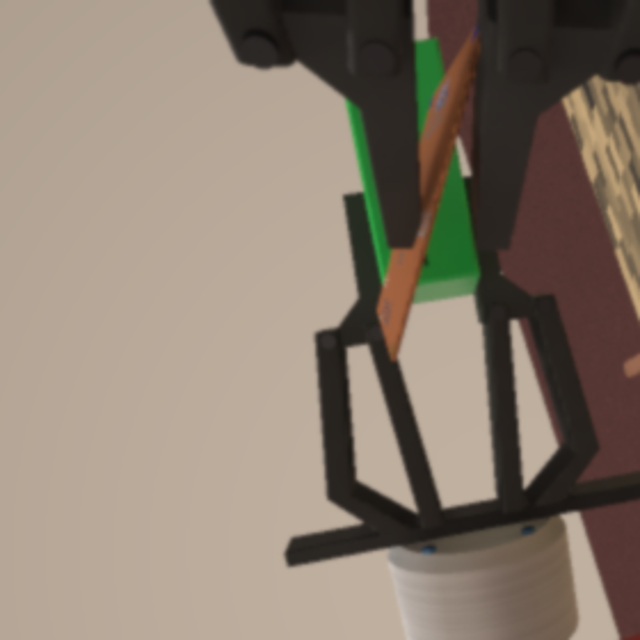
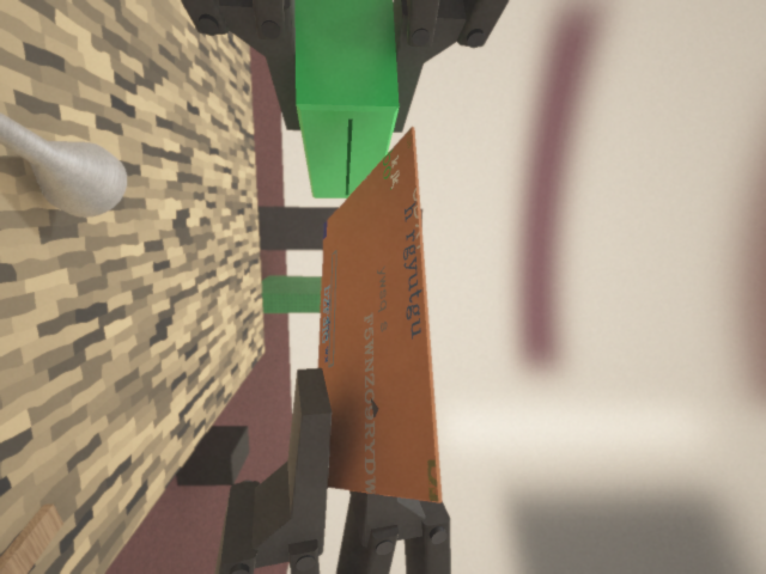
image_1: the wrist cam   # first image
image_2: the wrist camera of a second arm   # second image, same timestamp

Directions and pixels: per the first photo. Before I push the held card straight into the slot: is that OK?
Not yet. Swing the held card's back end 4° left and 13° away from the camera, pivoting on its leading end. Turn it 27° counterclockwise, as seen from its back end. Move the held card 2.0 mm right and 15.0 mm away from the camera. Then guide it straight in.
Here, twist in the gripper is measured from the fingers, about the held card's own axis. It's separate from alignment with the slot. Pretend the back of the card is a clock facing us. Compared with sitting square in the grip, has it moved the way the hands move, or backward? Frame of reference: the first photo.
It has moved the way the hands move, 18°.
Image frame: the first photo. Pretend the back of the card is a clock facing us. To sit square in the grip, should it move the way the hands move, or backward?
It should move backward, 18°.
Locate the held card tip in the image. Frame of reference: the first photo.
(404, 209)
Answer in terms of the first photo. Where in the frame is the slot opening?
(407, 165)
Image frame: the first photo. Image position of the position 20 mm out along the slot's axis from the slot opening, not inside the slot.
(405, 139)
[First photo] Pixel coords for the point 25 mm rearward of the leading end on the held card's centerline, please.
(411, 206)
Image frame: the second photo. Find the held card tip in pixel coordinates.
(361, 183)
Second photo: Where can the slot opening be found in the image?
(348, 164)
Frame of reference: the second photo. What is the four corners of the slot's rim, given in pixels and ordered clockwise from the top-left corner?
(348, 121), (352, 121), (348, 194), (345, 194)
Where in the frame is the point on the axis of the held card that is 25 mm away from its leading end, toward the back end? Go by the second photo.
(361, 253)
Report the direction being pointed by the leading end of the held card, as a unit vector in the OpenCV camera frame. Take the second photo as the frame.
[-0.02, -0.92, 0.39]
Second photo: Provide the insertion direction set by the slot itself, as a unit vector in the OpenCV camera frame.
[-0.05, -0.98, 0.17]
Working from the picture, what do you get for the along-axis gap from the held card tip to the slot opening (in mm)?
13.9
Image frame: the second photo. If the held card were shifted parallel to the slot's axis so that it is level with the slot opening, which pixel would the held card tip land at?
(360, 142)
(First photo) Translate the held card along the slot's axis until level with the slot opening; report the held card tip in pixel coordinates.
(406, 222)
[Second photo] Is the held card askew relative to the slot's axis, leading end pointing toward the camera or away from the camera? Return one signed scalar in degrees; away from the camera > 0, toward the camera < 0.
+14
